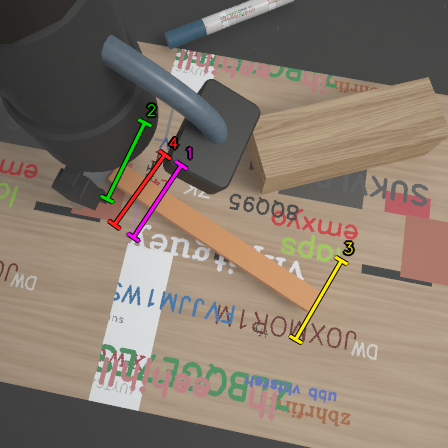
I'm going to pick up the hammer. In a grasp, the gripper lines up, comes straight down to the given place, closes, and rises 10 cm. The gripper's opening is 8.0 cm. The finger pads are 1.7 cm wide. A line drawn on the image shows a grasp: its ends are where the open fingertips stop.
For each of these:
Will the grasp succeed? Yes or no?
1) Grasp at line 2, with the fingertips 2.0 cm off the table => No
